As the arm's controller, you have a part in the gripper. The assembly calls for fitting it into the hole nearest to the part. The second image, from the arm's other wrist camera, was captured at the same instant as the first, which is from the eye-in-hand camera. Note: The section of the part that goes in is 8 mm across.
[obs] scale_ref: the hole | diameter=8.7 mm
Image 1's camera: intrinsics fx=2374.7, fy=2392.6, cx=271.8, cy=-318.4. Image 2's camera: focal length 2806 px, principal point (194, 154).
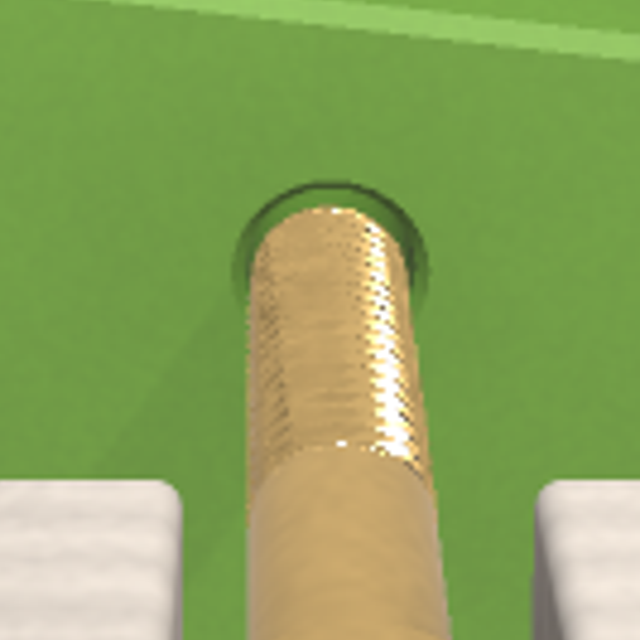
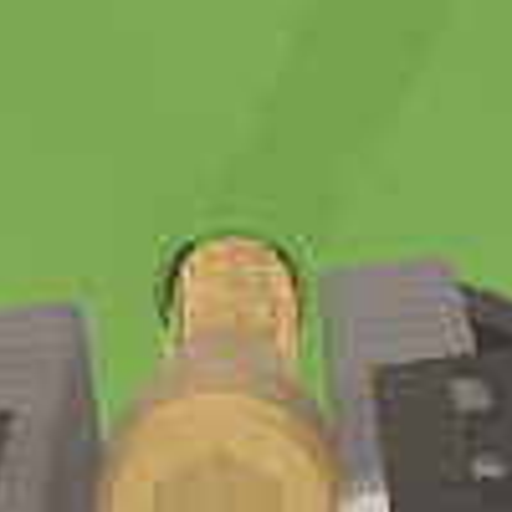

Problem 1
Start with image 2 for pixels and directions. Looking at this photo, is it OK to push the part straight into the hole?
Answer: Yes. It's lined up and straight, so push it straight in.
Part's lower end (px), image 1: (327, 275)
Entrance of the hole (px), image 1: (330, 273)
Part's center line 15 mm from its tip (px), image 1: (337, 432)
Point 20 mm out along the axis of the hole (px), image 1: (342, 491)
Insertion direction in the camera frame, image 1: [0.00, -0.22, 0.98]
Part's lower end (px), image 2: (233, 293)
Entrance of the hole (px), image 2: (230, 292)
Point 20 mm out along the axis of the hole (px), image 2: (226, 376)
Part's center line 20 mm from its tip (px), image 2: (228, 376)
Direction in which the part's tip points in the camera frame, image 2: [0.03, -0.20, 0.98]
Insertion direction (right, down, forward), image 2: [0.02, -0.20, 0.98]
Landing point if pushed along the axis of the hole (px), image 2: (233, 292)
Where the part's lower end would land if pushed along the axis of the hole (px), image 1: (327, 274)
